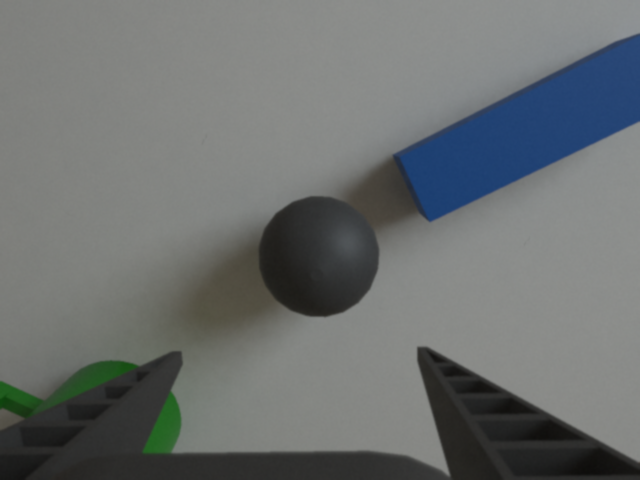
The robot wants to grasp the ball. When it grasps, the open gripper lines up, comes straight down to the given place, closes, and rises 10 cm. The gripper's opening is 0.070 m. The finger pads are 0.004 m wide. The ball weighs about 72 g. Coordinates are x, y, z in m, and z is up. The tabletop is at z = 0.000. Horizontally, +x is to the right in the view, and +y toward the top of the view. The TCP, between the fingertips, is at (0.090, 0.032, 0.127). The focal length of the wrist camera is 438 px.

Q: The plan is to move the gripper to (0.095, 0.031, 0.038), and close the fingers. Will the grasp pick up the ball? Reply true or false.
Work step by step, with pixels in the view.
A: Open fingertips: (251, 271) and (392, 268)
Their height above the table: 0.038 m
Way in: clear.
The fingers overlap it by 0.023 m from their tips.
Width at the pads: 0.058 m
Once gripped, the pads press on it about 15° from head-on.
Weight: about 72 g
Center of mass: (318, 256), 0.005 m horizontally from the middle of where it's gripped
The pads can hold that.
Answer: true

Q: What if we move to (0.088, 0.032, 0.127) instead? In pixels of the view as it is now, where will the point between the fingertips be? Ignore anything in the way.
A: (289, 355)

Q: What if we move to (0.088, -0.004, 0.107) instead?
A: (297, 420)

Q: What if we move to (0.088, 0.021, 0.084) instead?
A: (302, 328)

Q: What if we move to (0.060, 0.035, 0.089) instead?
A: (226, 299)
